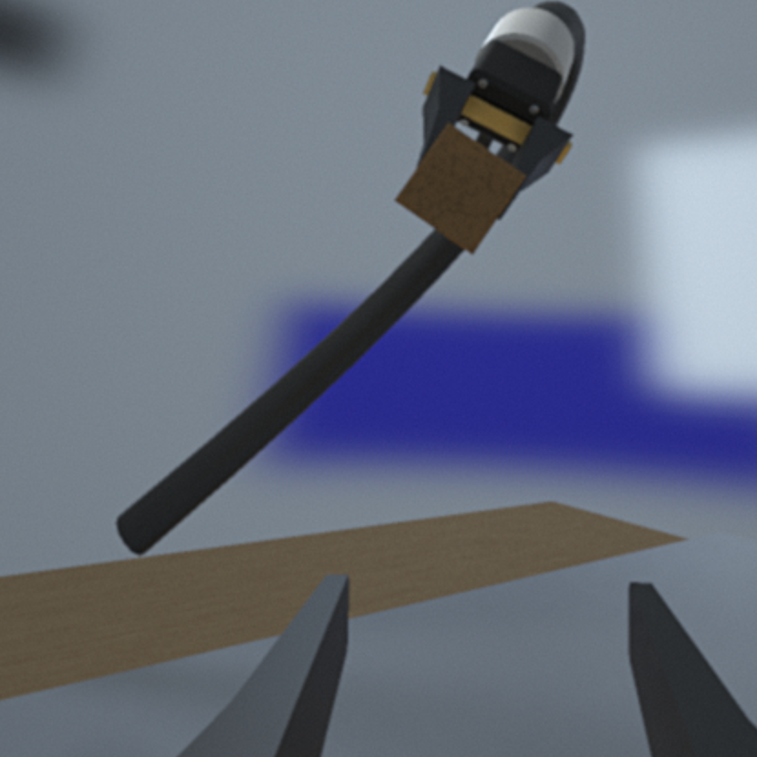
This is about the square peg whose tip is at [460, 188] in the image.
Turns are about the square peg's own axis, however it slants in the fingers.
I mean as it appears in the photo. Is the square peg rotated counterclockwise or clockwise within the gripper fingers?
clockwise
